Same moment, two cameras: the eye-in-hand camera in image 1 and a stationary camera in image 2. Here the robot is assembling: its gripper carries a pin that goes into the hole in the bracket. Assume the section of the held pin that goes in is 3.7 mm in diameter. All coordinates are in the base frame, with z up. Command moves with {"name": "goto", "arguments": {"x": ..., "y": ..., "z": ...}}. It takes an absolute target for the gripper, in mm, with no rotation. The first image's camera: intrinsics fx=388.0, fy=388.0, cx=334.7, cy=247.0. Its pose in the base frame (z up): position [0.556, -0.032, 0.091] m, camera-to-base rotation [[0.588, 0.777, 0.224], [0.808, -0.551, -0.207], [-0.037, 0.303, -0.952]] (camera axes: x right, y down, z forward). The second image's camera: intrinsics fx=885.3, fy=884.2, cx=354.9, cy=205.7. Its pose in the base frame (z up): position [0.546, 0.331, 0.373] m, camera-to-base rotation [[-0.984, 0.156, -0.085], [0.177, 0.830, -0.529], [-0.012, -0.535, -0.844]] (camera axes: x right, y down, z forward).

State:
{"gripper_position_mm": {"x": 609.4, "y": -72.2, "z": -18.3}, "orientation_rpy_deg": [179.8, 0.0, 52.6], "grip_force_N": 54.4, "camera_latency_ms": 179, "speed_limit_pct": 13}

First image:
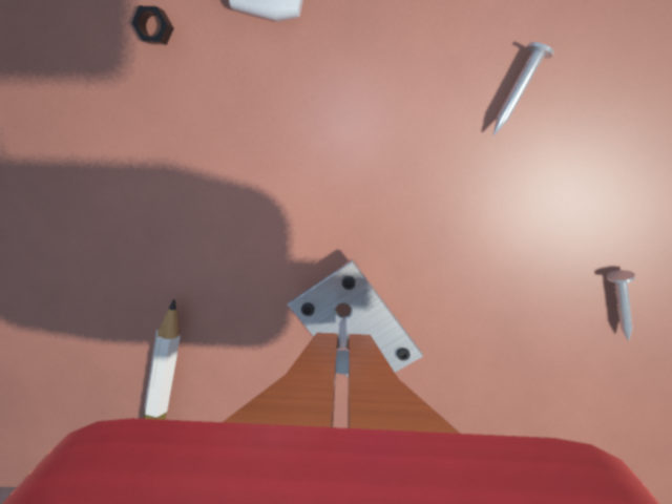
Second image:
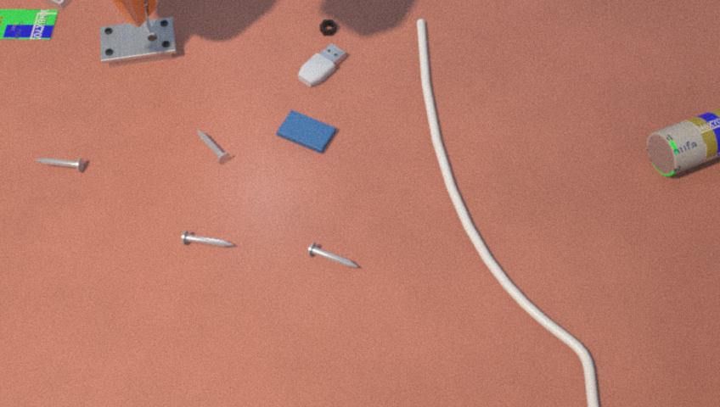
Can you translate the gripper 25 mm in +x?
{"name": "goto", "arguments": {"x": 634.4, "y": -72.2, "z": -18.3}}

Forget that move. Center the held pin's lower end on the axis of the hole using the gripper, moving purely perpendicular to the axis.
{"name": "goto", "arguments": {"x": 608.6, "y": -72.2, "z": -18.3}}
